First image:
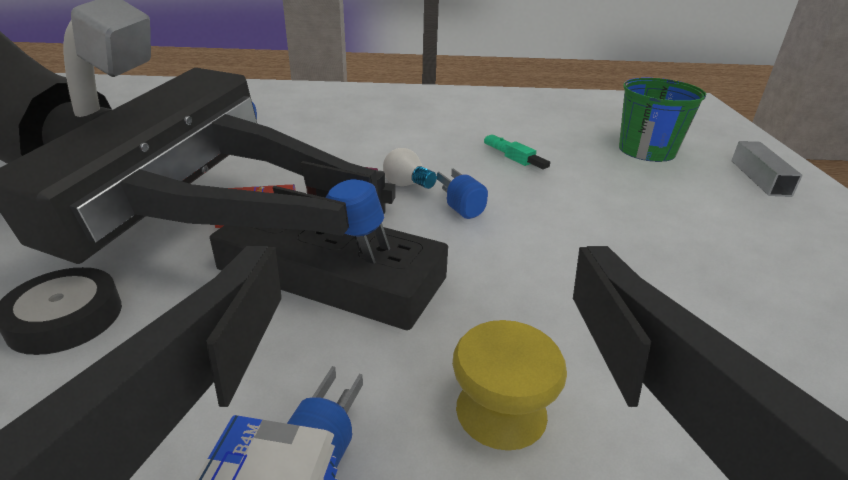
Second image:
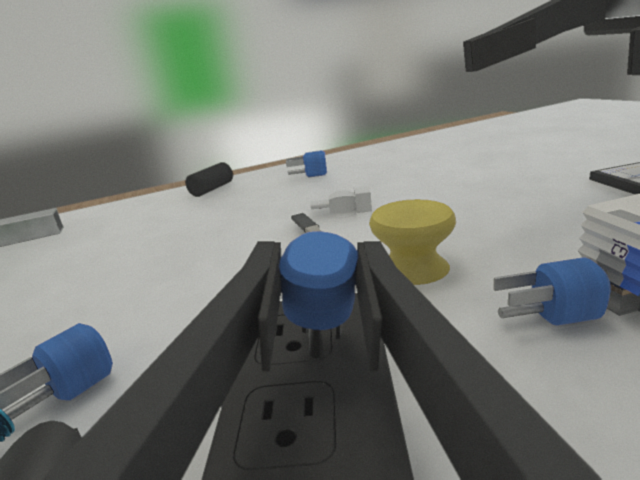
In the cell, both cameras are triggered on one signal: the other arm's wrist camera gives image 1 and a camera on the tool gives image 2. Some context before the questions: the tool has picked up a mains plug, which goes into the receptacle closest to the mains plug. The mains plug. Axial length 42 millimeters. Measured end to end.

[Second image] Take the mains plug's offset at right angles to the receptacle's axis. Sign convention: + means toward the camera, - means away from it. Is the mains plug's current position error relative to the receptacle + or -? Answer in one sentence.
The error is +.
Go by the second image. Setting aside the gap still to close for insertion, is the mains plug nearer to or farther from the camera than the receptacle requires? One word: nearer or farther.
nearer
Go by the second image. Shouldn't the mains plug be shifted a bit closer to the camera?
No
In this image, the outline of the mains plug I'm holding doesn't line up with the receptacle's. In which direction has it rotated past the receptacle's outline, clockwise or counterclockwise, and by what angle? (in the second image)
Clockwise, 14°.
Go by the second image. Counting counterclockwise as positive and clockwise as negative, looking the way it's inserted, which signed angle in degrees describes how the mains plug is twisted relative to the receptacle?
-14°
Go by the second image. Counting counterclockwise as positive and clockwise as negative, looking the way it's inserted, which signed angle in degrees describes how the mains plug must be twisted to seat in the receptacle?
14°
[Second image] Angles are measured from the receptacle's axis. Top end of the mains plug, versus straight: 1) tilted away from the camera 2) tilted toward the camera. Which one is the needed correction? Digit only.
1
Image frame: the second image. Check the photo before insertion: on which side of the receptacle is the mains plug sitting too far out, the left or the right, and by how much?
The right, 9 mm
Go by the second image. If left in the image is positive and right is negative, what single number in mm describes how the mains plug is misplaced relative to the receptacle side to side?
-9 mm
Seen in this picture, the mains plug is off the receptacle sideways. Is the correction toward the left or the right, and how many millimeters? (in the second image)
Toward the left, 9 mm
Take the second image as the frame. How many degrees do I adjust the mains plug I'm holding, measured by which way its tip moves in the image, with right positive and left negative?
5°
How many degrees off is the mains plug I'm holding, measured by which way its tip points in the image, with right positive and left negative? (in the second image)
-5°
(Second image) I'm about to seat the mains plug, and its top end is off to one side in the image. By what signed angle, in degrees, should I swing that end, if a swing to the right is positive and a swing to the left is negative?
-5°
